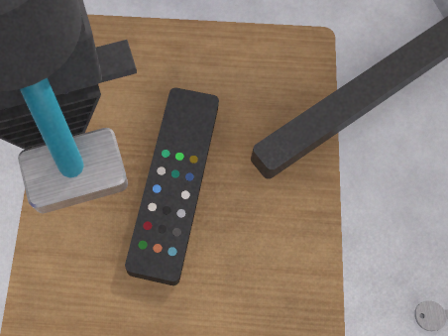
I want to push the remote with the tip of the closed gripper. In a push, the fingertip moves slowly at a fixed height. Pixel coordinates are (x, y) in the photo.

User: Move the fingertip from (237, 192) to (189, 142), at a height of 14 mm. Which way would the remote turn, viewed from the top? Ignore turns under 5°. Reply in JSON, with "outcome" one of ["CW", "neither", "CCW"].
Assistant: {"outcome": "CCW"}
